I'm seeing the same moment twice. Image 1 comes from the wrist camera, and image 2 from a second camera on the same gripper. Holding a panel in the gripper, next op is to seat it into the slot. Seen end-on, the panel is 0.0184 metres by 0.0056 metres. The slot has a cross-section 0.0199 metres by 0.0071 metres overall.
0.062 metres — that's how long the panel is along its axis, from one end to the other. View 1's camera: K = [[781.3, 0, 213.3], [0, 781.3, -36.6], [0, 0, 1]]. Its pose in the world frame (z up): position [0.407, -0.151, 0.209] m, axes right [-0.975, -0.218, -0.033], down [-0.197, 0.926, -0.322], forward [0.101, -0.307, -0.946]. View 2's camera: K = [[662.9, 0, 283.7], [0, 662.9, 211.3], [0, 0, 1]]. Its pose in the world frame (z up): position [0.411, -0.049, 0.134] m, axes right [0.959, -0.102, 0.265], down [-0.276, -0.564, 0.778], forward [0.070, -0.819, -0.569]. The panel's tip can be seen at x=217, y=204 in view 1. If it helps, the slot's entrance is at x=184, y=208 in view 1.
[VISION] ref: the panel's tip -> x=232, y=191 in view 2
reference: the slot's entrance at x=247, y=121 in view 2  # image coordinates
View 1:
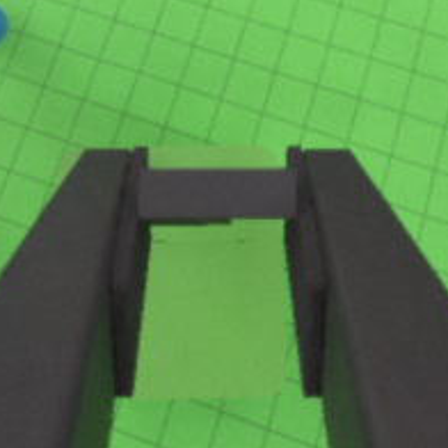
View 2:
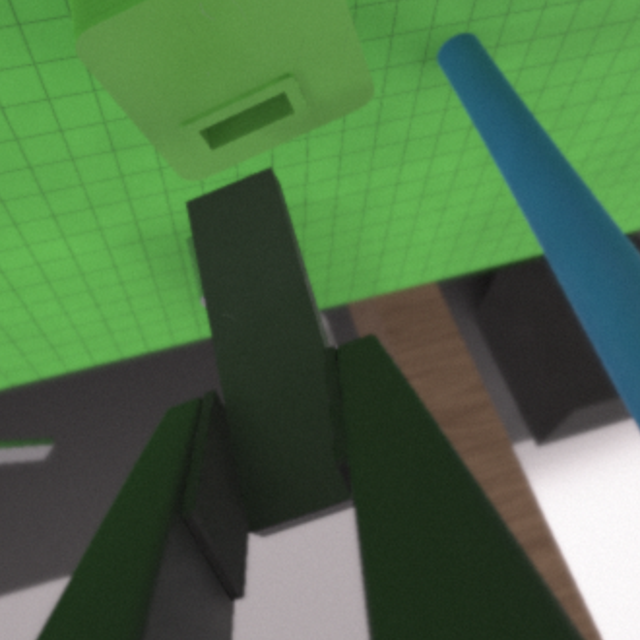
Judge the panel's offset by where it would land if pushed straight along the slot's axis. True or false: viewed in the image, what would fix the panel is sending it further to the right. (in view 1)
False
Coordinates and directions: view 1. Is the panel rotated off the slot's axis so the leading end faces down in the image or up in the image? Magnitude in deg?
up, 1 degree
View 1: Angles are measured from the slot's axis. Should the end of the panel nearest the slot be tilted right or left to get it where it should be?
right
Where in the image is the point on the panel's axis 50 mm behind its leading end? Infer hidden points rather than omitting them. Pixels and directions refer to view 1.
x=217, y=196
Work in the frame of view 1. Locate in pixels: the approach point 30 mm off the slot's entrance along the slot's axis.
x=172, y=203
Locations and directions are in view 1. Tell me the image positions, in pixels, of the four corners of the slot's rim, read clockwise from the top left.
x=137, y=191, x=231, y=189, x=232, y=225, x=137, y=226
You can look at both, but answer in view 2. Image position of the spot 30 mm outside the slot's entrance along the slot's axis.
x=285, y=235
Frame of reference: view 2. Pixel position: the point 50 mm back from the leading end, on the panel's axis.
x=294, y=436
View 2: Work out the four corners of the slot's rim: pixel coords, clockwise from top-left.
x=198, y=131, x=284, y=91, x=295, y=112, x=212, y=150
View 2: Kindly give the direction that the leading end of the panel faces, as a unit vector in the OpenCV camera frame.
[-0.24, -0.78, 0.57]
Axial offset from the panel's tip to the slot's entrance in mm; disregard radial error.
15.2 mm
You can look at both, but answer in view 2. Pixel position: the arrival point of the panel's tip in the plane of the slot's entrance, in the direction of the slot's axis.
x=217, y=136
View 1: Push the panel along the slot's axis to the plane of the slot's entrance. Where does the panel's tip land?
x=219, y=206
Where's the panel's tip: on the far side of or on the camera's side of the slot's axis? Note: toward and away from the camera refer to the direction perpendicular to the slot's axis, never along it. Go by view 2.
far side
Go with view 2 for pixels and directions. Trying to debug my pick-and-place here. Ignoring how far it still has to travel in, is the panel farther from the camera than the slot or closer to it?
Farther
